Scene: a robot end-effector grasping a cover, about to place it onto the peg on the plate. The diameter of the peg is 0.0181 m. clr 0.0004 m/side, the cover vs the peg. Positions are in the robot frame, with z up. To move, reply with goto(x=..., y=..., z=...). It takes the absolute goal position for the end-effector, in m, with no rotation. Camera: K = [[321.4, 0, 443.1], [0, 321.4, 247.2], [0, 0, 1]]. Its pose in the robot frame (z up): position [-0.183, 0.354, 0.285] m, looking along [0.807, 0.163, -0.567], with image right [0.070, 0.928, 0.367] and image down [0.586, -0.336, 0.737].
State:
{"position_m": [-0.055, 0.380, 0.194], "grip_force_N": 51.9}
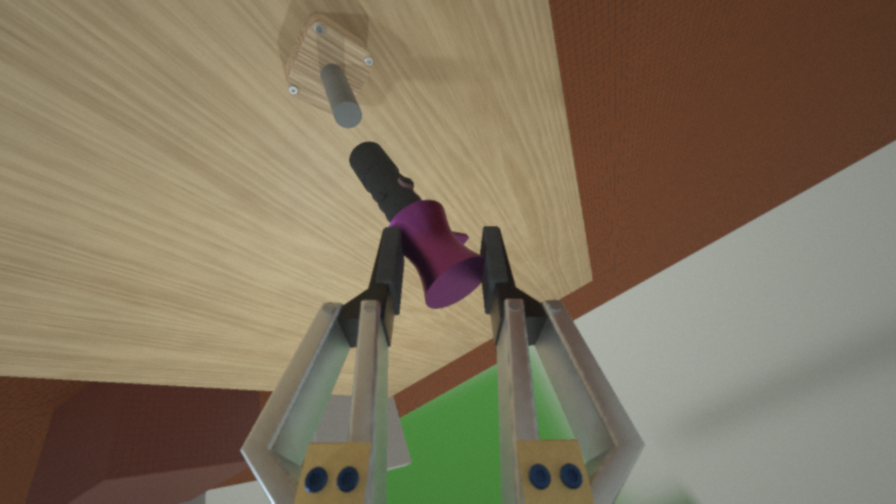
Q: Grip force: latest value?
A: 51.9 N

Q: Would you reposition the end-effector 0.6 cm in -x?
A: goto(x=-0.061, y=0.380, z=0.194)
